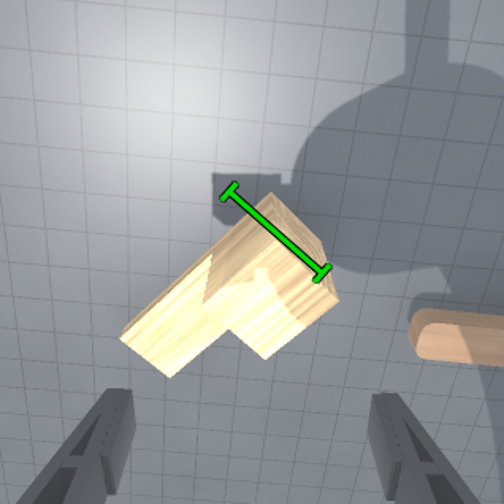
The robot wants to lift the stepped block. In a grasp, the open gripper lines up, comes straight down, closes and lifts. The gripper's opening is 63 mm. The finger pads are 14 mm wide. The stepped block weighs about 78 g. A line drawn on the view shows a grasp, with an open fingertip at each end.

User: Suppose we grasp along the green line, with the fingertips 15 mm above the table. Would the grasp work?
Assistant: Yes
